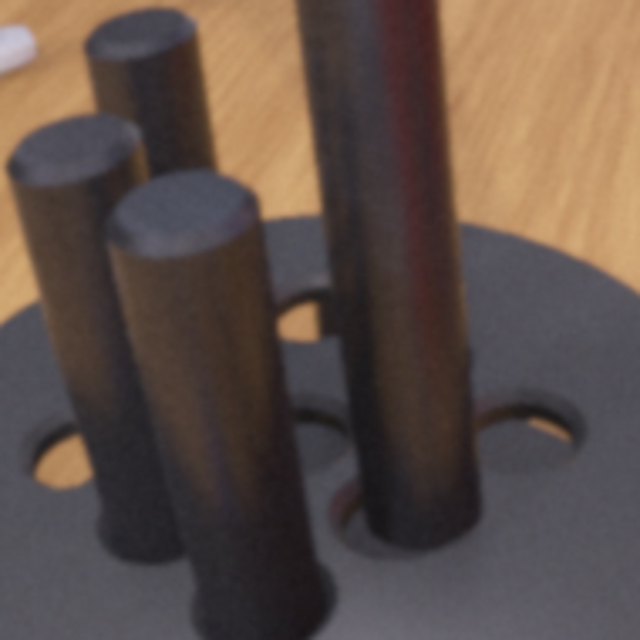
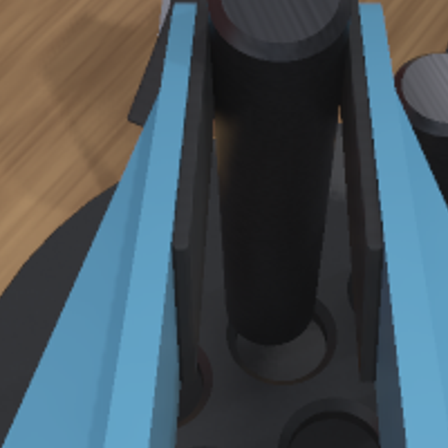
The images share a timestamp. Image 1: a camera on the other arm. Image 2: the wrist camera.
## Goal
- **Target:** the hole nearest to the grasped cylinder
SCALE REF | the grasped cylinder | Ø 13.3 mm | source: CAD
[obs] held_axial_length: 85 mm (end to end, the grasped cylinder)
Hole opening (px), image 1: (398, 510)
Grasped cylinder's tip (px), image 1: (425, 522)
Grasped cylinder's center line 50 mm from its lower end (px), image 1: (375, 82)
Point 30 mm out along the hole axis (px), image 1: (376, 290)
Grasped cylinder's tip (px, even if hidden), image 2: (270, 305)
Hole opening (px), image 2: (281, 334)
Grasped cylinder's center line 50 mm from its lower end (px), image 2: (274, 159)
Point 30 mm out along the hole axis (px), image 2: (291, 222)
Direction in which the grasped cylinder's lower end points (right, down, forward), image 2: [-0.02, 0.48, 0.88]
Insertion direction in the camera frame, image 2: [-0.04, 0.63, 0.78]
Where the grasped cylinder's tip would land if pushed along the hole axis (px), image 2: (270, 308)
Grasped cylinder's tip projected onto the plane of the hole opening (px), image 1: (425, 529)

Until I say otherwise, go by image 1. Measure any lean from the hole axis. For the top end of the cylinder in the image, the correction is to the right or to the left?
right

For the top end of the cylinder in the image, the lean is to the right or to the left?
left

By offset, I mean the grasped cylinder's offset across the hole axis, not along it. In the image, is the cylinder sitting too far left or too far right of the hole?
Right

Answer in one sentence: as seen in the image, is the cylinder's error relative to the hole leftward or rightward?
Its error is rightward.

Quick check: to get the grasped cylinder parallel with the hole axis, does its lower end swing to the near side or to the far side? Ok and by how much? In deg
Far side, 10 degrees

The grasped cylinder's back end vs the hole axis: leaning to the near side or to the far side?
Far side

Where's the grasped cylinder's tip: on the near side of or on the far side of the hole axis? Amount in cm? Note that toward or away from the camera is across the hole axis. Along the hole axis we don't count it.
Near side, 0.36 cm

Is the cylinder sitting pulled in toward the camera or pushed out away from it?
Pulled in toward the camera, 3.6 mm.
